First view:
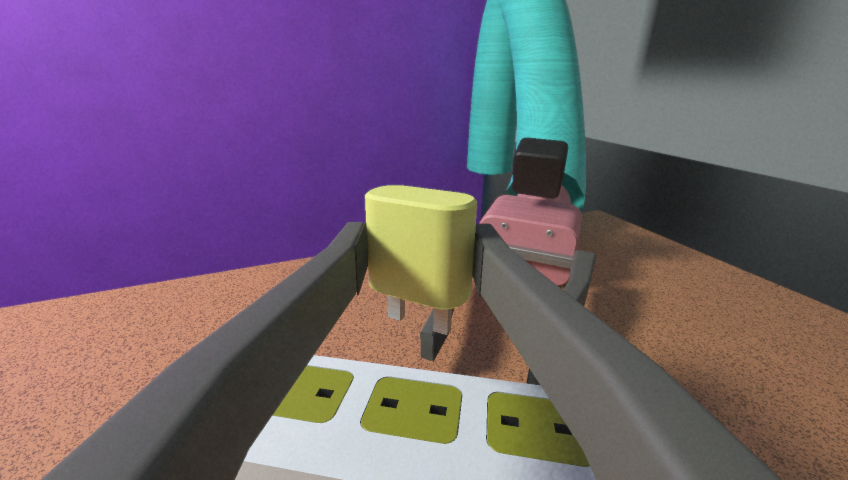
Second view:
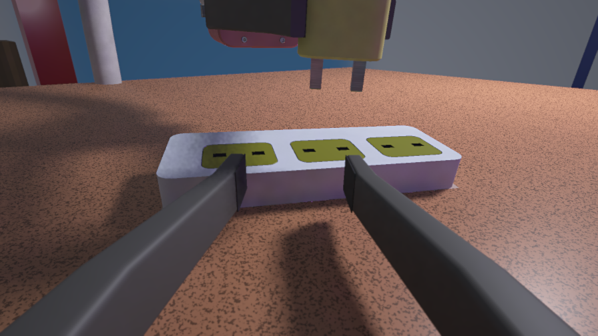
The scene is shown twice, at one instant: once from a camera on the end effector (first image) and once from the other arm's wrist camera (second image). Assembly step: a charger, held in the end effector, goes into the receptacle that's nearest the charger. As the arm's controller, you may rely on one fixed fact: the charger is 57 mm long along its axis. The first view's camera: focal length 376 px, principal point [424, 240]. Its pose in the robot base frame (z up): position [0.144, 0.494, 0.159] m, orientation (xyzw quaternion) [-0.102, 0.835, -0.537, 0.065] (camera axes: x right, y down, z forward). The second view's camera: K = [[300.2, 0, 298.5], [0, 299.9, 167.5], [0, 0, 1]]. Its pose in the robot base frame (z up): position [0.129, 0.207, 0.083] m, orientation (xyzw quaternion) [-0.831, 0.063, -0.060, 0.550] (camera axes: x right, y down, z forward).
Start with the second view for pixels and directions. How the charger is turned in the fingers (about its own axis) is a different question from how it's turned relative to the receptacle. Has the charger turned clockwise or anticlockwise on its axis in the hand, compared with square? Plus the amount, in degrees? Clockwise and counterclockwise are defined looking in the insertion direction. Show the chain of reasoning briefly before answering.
Across its tip, its midline runs from [309, 88] to [361, 91]
Square in the fingers, that would run from [312, 91] to [357, 88]
So it's rolled about 27° clockwise
Final answer: 27 deg clockwise
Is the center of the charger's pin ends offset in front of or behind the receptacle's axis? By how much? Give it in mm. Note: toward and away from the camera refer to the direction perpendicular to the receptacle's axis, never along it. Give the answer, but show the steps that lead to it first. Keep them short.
The second view: tip at [335, 90], receptacle at [326, 149]
The first view: tip at [418, 324], receptacle at [413, 406]
Let g be the gap along the axis, d the offset away from the second view's camera, and s the offset to the right in the second view
s ≈ 2.0 mm
In the second view it looks 32.5 mm out along the axis: 0.92 g + 0.39 d = 32.5
In the first view it looks 32.0 mm out along the axis: 0.71 g - 0.6 d + 0.37 s = 32.0
Solving: g = 38.2 mm, d = -6.9 mm
Final answer: 6.9 mm in front
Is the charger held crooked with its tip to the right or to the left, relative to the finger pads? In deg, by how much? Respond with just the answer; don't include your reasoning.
0 deg
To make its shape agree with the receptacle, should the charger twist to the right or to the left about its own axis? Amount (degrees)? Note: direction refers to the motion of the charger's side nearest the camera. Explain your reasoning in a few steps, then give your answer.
Across its tip, its midline runs from [309, 88] to [361, 91]
Matched to the receptacle, that would run from [310, 90] to [359, 89]
So it's rolled about 17° to the left
Final answer: 17 deg right
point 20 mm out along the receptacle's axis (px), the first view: [413, 369]
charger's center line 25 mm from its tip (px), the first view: [419, 271]
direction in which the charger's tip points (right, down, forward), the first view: [-0.01, 0.94, 0.35]
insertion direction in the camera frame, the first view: [-0.01, 0.94, 0.35]
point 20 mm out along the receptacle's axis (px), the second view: [329, 118]
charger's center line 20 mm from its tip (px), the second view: [339, 50]
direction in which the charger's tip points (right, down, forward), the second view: [-0.05, 0.89, 0.45]
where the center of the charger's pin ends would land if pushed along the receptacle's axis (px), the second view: [329, 154]
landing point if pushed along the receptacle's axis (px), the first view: [417, 395]
